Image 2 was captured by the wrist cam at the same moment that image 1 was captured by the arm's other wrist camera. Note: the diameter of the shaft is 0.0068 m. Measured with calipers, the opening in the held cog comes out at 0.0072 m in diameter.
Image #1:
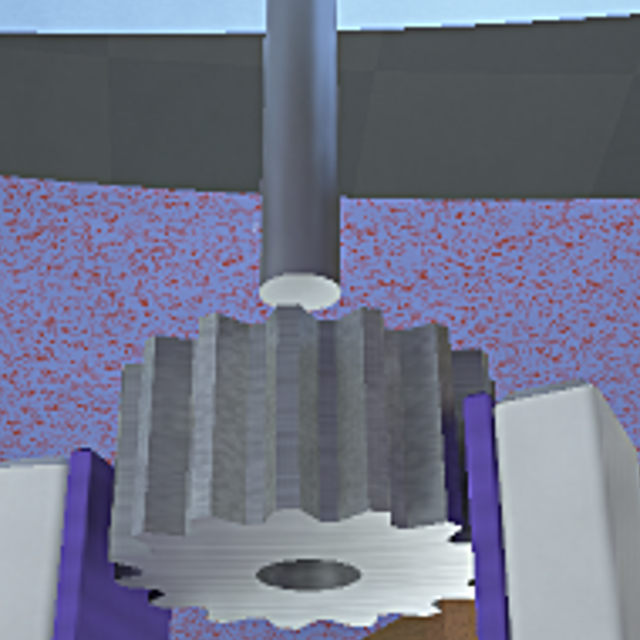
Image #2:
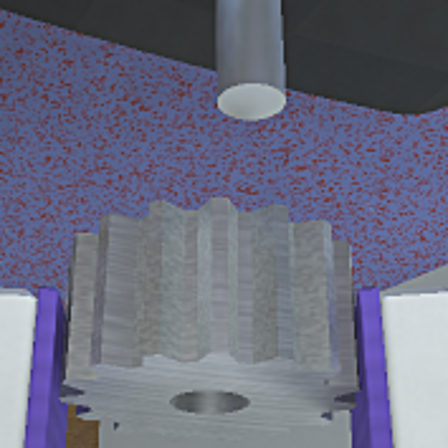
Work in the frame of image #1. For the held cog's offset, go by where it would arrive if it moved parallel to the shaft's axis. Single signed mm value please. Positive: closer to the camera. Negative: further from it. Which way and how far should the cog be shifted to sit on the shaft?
-9.6

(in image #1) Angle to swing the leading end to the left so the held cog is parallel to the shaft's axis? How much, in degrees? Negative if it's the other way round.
0

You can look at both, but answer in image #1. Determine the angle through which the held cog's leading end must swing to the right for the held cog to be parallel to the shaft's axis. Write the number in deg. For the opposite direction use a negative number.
0
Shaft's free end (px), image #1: (300, 293)
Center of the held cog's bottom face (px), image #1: (307, 388)
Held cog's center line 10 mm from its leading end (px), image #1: (308, 508)
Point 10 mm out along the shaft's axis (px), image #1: (299, 396)
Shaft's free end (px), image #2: (251, 102)
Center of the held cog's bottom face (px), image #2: (210, 261)
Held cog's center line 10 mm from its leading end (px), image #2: (209, 351)
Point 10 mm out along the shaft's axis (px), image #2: (253, 187)
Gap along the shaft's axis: 1.38 cm
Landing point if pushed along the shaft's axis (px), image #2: (210, 146)
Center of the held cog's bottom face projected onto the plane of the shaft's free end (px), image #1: (307, 236)
